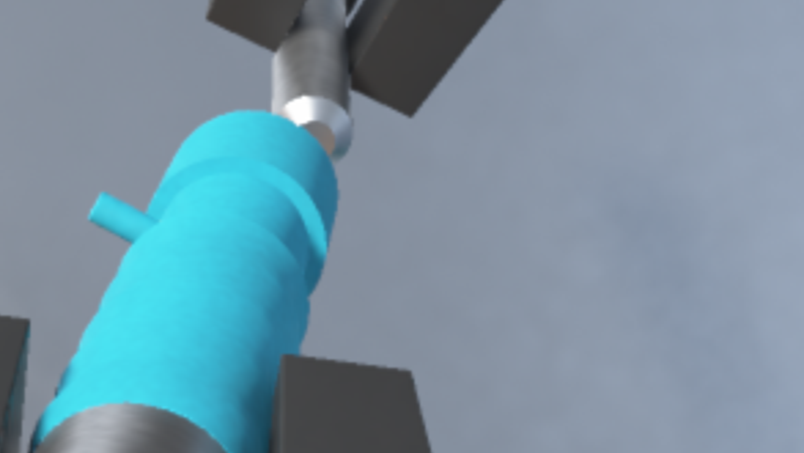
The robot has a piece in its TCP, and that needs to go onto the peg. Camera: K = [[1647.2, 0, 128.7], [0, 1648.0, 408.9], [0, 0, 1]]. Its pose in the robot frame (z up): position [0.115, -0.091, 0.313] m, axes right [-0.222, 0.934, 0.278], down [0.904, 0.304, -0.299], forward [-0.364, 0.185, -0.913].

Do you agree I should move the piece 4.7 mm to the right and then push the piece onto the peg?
Not yet. Tilt the piece's rear end 5.8 degrees to the right and 7.9 degrees further from the camera, pivoting on its leading end. Then make that move, and slide it straight on.

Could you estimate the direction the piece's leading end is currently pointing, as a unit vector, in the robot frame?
[-0.76, 0.20, -0.61]

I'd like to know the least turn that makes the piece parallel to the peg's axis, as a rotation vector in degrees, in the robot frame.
[-4, 5, 7]
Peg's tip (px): [311, 142]
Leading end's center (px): [252, 193]
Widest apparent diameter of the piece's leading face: 171 px
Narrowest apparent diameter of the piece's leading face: 161 px
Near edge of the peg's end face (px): [312, 120]
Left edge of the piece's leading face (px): [168, 189]
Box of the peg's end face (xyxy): [288, 120, 335, 163]
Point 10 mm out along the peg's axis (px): [312, 196]
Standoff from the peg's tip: 10.3 mm
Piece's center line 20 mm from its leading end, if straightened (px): [246, 324]
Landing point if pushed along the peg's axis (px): [255, 137]
